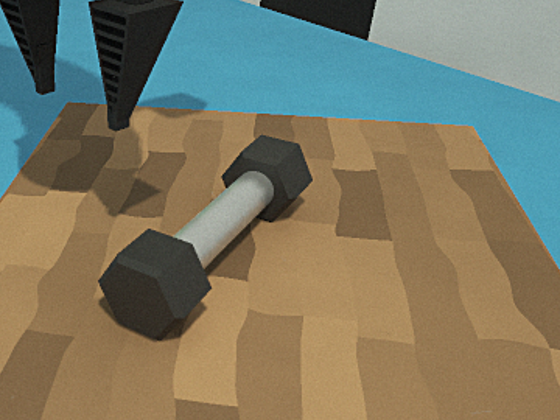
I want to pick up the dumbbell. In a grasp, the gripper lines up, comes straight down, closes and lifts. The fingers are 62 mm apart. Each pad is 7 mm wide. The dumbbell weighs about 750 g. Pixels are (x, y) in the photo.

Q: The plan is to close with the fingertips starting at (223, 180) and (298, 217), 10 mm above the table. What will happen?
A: It swings in the fingers, since they grip too far from its center of mass.
